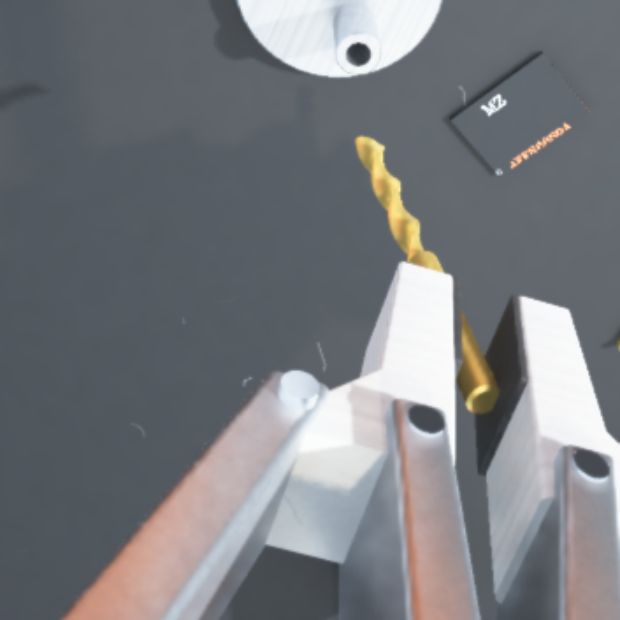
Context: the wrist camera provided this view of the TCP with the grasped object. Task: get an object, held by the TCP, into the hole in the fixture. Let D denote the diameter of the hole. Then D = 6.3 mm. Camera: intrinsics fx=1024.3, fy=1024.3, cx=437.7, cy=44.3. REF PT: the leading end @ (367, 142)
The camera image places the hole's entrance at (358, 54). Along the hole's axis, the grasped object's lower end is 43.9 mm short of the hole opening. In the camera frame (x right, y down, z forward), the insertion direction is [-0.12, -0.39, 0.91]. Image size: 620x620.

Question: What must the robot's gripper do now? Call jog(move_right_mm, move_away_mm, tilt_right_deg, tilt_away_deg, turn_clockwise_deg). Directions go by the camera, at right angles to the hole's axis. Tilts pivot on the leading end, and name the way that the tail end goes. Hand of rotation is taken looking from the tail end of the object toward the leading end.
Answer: jog(0.4, -0.3, -10, -4, 0)
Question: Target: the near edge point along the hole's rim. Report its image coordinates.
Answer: (357, 42)
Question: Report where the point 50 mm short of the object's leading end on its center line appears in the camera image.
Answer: (439, 301)
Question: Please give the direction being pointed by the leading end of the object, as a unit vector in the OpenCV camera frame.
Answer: [-0.29, -0.42, 0.86]
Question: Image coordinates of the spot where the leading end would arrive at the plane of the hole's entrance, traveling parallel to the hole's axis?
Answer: (357, 55)
